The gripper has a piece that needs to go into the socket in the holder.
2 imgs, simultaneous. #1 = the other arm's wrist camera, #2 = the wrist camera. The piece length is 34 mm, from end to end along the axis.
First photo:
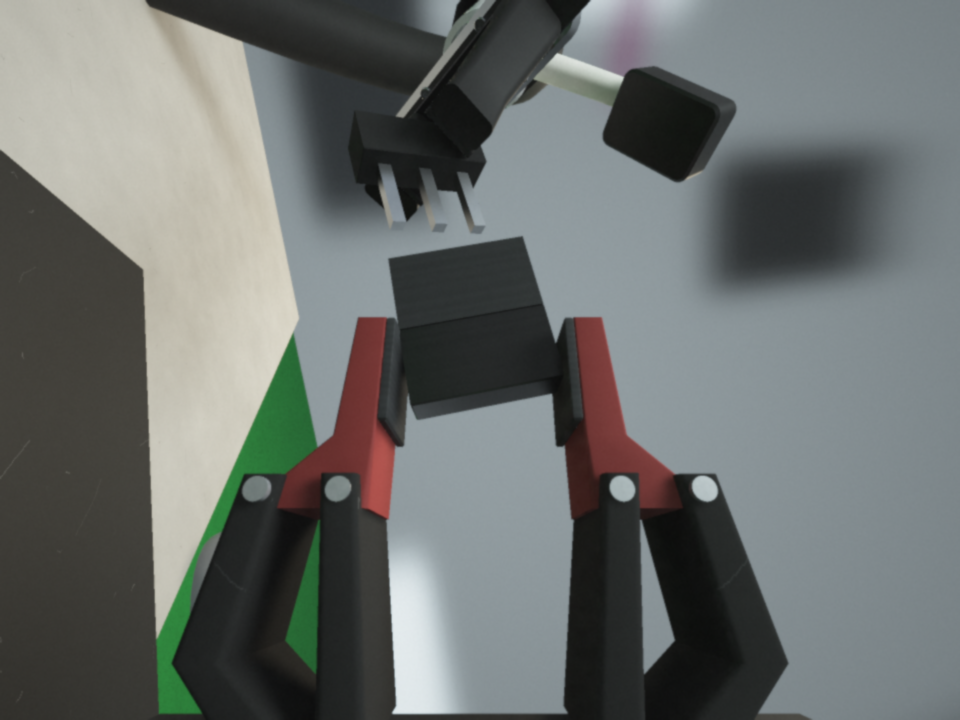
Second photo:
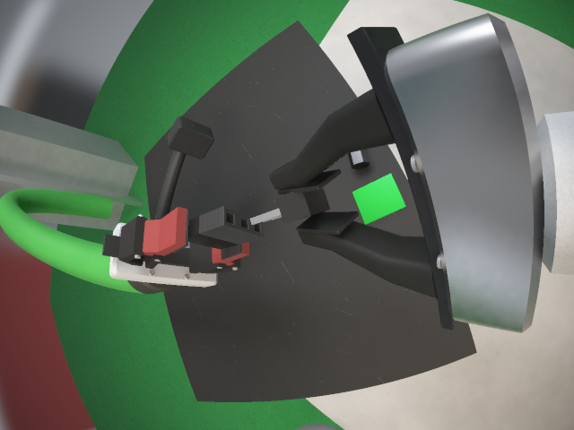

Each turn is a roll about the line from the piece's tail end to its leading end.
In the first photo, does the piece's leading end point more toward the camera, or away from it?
toward
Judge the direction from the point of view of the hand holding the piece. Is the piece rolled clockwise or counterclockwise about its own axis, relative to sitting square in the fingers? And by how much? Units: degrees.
22° clockwise
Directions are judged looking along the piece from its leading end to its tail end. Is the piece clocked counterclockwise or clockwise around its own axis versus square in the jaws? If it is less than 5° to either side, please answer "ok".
counterclockwise
